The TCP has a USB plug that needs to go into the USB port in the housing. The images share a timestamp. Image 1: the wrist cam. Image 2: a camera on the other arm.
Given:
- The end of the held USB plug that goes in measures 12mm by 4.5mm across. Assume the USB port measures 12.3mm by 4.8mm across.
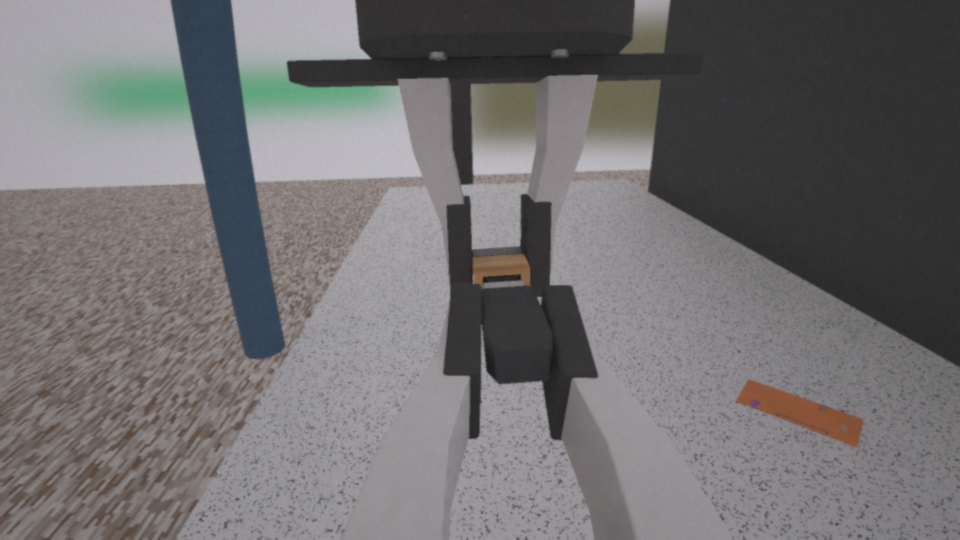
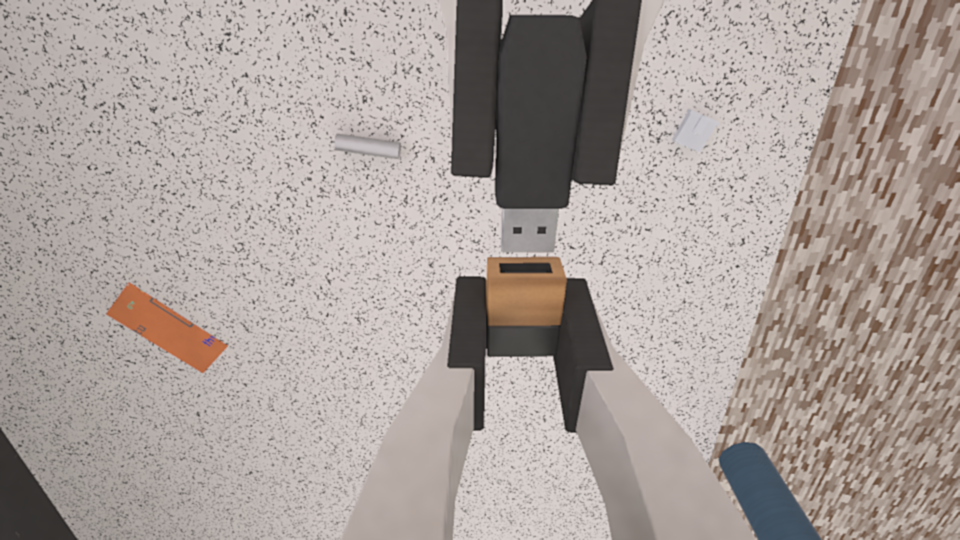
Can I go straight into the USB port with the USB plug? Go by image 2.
Yes. It's lined up and straight, so push it straight in.
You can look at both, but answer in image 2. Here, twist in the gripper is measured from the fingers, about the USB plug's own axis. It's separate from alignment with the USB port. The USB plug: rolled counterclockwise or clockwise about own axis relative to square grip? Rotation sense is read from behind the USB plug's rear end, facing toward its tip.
counterclockwise
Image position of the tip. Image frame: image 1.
(503, 288)
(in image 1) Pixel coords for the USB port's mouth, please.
(502, 282)
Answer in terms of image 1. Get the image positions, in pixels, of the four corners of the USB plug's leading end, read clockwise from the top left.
(483, 282), (522, 280), (523, 293), (484, 296)
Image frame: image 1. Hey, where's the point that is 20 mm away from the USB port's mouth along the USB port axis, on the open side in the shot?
(508, 306)
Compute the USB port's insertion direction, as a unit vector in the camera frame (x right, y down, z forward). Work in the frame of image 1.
[-0.04, -0.31, 0.95]
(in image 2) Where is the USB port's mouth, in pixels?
(525, 268)
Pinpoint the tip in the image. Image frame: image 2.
(526, 248)
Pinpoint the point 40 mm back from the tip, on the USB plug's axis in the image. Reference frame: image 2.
(540, 56)
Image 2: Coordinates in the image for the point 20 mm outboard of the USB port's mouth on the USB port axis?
(531, 187)
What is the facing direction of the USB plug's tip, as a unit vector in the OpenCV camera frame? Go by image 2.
[-0.01, 0.85, 0.53]
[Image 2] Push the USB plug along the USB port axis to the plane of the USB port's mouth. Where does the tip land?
(525, 267)
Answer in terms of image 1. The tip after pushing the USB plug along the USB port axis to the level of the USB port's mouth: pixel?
(502, 282)
